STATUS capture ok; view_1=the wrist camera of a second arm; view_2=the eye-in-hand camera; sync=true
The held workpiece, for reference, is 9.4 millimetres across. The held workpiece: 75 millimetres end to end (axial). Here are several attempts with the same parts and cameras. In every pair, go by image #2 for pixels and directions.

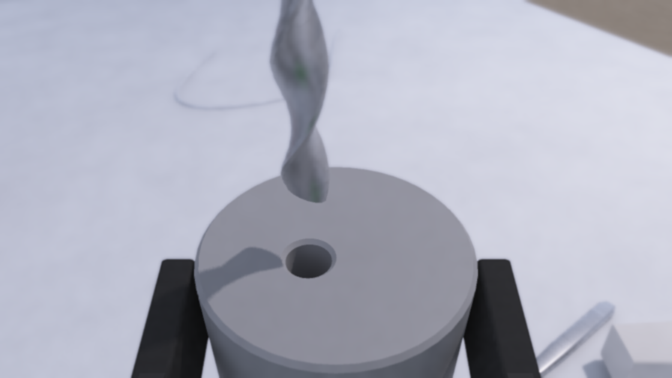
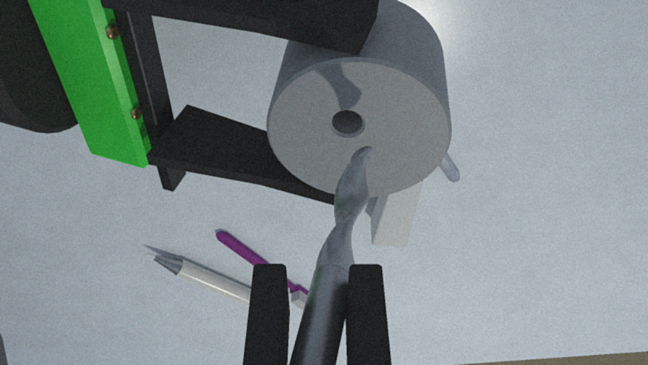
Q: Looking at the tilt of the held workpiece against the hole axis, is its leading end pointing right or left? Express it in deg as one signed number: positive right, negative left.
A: 6
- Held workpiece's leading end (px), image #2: (361, 154)
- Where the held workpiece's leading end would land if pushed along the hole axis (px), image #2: (364, 125)

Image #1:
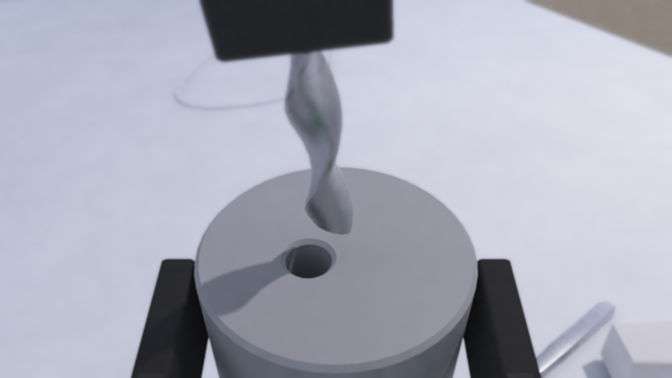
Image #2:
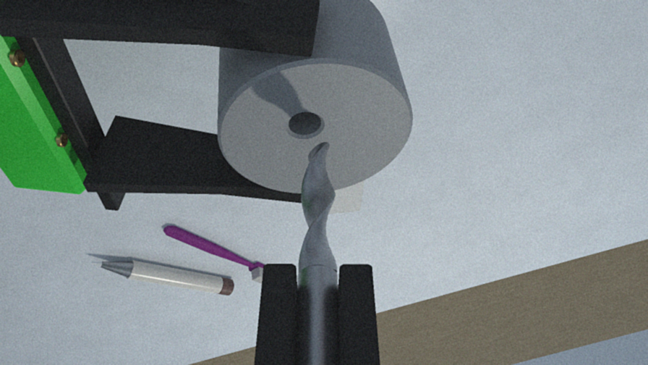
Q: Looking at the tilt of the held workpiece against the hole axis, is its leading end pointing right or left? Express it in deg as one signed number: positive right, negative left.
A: 6
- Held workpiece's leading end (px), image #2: (318, 151)
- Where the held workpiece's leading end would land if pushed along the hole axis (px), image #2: (316, 136)

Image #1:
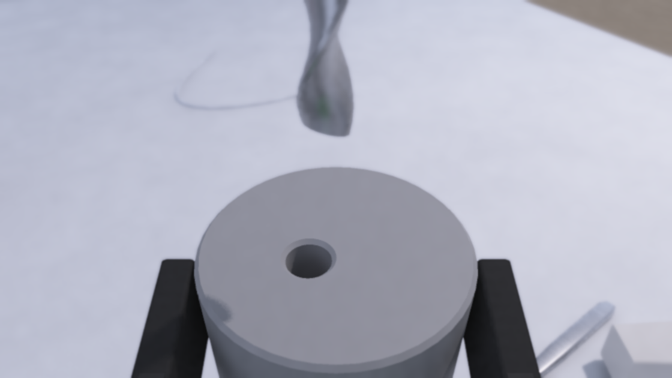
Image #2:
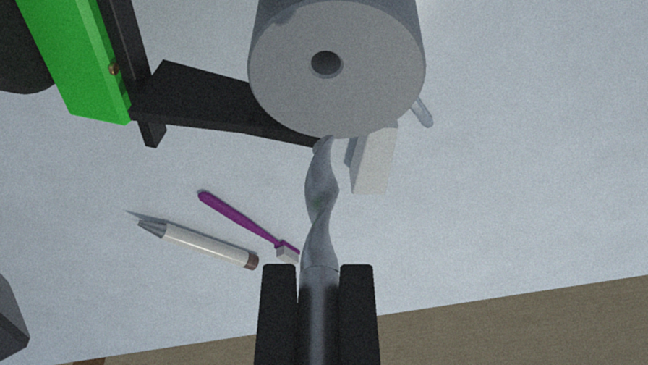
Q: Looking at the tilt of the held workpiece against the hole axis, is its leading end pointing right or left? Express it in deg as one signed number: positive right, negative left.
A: 0
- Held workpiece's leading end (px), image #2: (323, 144)
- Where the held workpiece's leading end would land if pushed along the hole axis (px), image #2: (325, 74)
